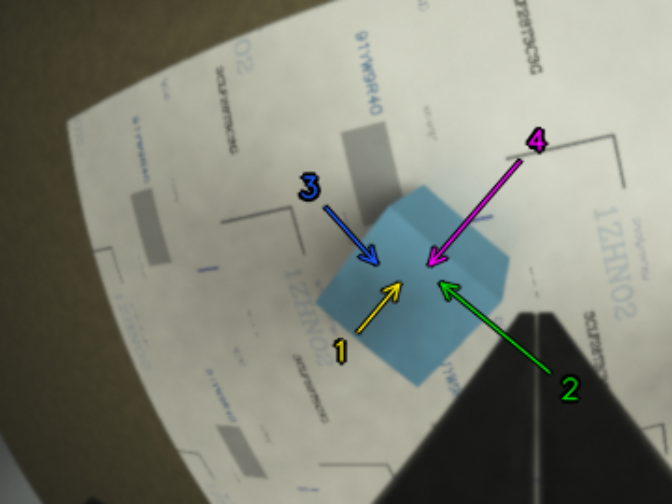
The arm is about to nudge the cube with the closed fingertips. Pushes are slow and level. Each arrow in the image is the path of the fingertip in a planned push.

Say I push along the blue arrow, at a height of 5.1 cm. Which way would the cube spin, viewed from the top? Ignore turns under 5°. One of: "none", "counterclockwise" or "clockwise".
none
